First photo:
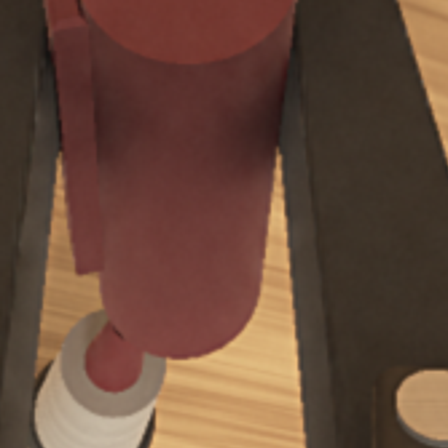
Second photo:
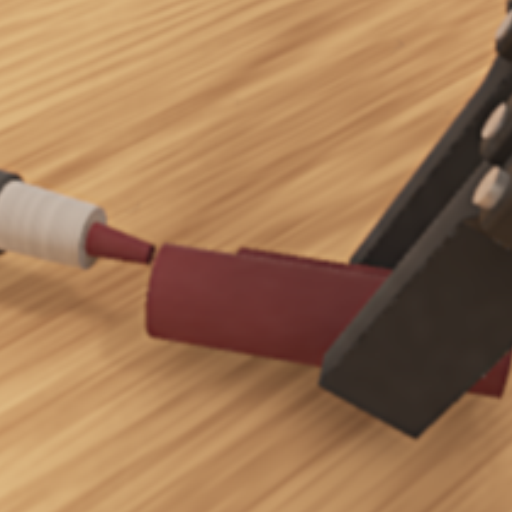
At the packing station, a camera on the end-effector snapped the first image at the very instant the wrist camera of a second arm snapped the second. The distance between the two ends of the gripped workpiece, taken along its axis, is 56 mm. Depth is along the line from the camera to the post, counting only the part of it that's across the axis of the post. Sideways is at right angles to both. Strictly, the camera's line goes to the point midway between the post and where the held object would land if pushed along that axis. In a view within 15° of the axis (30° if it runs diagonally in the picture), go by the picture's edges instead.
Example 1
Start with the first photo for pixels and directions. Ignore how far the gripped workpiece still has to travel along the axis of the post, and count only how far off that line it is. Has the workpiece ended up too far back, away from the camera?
Yes
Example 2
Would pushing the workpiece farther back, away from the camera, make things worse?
Yes
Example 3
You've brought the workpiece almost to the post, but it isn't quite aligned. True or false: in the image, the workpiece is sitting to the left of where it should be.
False
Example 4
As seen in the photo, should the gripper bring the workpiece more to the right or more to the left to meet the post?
It should bring it more to the left.
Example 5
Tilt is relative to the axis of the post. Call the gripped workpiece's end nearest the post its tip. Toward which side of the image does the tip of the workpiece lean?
Right
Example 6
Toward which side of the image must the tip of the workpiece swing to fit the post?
Left
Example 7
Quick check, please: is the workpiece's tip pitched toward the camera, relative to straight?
No
